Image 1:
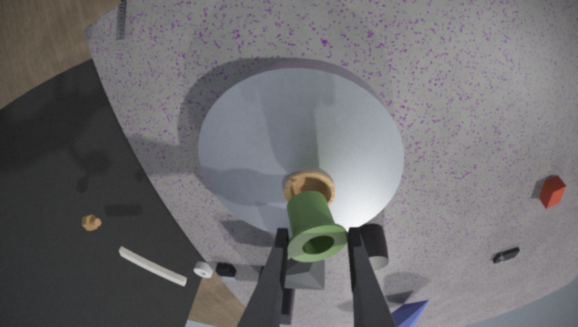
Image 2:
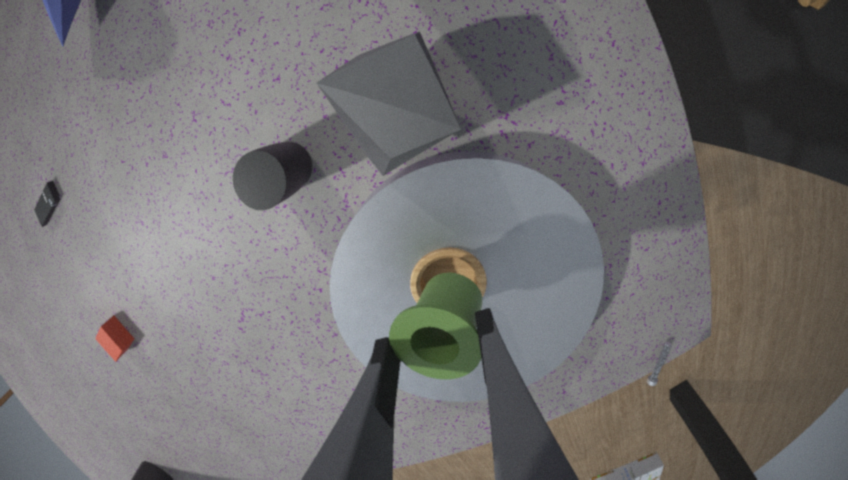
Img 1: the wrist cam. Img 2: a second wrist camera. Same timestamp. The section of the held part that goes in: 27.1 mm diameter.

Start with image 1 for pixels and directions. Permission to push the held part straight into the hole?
No. Swing the held part's back end 16.4° to the left, pivoting on its leading end. Shift the held part 1.2 mm to the right and 0.5 mm away from the viewer. Then slide it straight in.
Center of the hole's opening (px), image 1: [309, 193]
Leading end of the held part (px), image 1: [306, 205]
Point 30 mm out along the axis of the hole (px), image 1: [306, 226]
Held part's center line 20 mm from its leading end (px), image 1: [313, 228]
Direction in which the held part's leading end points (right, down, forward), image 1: [-0.16, -0.58, 0.80]
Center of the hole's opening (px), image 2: [448, 285]
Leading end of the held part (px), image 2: [453, 298]
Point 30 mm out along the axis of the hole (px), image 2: [452, 320]
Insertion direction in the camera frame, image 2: [0.01, -0.36, 0.93]
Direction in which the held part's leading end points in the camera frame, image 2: [0.28, -0.42, 0.86]
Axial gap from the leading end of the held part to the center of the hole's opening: 12.1 mm
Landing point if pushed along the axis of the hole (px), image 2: [451, 285]
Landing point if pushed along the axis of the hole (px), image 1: [307, 193]
